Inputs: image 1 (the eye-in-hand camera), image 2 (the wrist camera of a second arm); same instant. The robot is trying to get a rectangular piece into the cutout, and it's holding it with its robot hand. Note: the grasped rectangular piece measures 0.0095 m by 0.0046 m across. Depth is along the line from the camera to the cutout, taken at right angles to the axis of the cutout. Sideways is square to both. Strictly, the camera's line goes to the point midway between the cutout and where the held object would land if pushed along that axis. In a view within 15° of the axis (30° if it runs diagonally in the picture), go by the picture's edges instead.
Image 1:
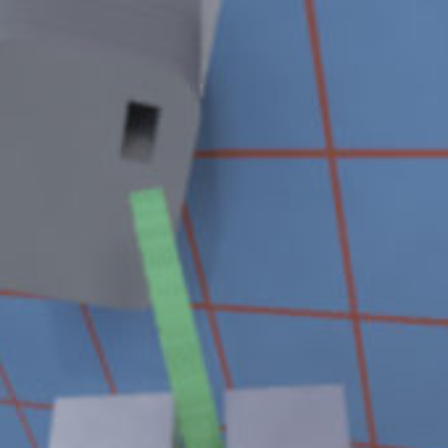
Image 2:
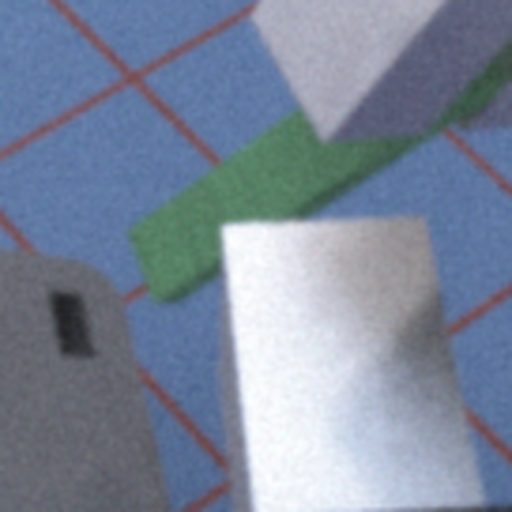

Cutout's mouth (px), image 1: (139, 133)
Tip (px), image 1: (149, 214)
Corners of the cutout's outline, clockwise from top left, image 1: (127, 100), (160, 107), (151, 164), (119, 158)
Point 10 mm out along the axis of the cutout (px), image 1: (136, 172)
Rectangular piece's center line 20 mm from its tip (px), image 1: (174, 321)
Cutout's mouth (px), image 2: (71, 324)
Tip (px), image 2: (151, 267)
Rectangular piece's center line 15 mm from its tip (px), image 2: (239, 207)
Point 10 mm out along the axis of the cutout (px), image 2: (107, 278)
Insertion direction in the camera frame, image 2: [-0.46, 0.50, 0.74]
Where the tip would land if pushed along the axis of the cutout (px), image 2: (92, 342)
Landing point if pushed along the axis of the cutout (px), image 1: (153, 150)

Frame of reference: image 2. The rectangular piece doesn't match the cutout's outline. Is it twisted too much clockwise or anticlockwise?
anticlockwise

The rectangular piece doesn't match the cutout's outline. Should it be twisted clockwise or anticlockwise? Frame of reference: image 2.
clockwise

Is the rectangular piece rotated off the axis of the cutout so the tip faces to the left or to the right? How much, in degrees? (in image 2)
Left, 13.7°

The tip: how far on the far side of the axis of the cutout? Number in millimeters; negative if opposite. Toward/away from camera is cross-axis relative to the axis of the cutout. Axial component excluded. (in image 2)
0

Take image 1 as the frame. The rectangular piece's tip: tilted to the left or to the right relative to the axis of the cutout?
Left

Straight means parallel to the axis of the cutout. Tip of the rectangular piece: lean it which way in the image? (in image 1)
Right

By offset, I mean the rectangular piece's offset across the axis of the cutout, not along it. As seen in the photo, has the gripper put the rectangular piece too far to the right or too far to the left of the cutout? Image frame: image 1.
It has put it too far to the right.

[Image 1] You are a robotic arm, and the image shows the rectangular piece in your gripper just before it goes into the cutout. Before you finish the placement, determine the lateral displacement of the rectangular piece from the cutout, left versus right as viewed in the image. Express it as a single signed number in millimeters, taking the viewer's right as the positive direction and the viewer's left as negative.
+2 mm
